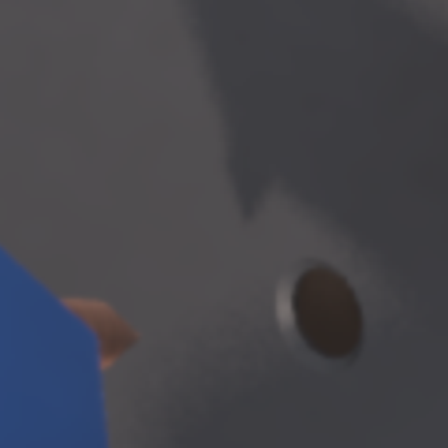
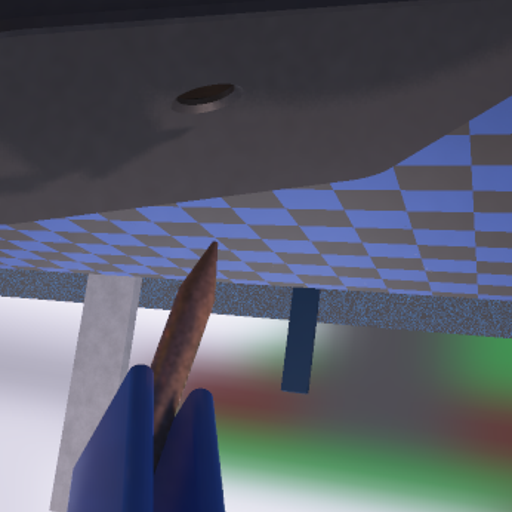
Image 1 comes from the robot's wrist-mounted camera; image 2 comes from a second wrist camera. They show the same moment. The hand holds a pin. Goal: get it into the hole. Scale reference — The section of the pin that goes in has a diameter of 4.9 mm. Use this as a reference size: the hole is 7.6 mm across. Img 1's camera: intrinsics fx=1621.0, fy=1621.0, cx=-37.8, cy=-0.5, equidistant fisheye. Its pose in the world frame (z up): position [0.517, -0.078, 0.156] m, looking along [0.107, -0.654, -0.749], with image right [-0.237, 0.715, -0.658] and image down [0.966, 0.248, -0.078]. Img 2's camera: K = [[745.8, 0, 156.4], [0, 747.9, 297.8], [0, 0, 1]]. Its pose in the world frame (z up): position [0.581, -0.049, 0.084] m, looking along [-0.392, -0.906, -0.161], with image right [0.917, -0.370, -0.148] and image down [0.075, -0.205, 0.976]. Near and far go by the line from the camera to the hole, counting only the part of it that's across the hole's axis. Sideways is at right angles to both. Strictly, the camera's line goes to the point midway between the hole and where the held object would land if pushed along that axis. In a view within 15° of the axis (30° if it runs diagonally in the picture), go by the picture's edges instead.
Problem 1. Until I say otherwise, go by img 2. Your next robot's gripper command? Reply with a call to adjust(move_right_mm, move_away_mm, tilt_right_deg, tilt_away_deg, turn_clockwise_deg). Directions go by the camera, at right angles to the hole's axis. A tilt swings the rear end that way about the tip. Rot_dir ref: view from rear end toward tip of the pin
adjust(2.3, -2.6, 28, 13, 0)
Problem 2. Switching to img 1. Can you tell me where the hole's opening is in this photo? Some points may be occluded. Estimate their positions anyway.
(319, 316)
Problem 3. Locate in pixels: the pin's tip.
(135, 336)
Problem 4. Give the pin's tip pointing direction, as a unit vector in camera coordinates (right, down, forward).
[0.51, 0.19, 0.84]
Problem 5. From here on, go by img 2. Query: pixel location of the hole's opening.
(206, 99)
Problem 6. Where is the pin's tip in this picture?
(215, 242)
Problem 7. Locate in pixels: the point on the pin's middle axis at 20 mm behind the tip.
(163, 388)
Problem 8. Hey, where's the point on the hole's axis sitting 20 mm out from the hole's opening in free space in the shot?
(235, 252)
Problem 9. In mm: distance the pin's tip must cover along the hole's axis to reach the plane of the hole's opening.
17.9 mm
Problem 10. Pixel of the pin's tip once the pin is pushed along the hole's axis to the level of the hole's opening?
(190, 109)
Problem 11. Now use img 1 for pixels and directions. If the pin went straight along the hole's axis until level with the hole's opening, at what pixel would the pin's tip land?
(306, 275)
